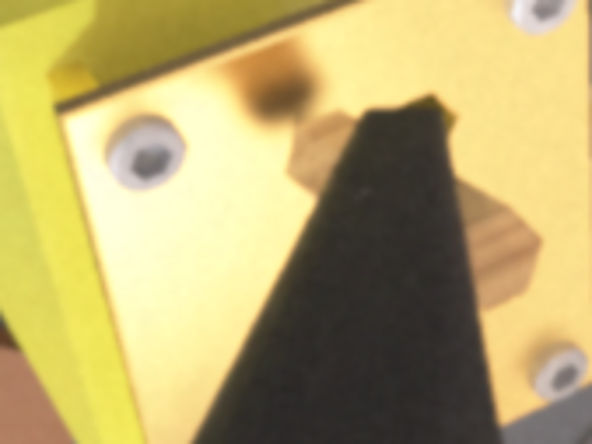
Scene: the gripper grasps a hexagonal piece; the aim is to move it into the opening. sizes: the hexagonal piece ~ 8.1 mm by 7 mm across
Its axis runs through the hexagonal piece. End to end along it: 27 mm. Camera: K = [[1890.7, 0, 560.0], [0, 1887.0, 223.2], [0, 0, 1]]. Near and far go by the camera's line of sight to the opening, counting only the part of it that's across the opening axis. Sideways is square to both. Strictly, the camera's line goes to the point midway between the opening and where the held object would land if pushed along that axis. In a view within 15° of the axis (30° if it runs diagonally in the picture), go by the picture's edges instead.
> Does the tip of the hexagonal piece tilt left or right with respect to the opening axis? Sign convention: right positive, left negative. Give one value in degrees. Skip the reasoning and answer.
-10
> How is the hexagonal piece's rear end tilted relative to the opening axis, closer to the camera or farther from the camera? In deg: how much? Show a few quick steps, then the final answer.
If it were straight, the hexagonal piece would be seen about 45° from end-on
It's seen about 33° from end-on
Its rear end leans 45 - 33 = 12° closer to the camera, so its tip points farther from the camera
=> closer, 12 deg
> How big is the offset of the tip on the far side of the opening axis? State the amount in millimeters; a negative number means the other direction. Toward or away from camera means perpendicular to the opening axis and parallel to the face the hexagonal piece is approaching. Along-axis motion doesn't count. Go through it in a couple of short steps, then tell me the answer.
Tip at (324, 154), opening at (412, 139)
Gap along the axis ≈ 3.7 mm
Pushed straight in, it lands at (304, 129)
Its miss has a component of 78.2 px closer to the camera
Scale that way ≈ 8.35 px/mm
Offset = 78.2 / 8.35 = 9.4 mm
=> -9.4
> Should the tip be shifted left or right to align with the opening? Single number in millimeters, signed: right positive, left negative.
6.4
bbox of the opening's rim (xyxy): [367, 96, 457, 182]
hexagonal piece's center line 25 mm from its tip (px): (485, 254)
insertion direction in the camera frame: [-0.53, -0.57, 0.63]
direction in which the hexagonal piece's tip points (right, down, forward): [-0.56, -0.32, 0.77]
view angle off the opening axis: 46 deg
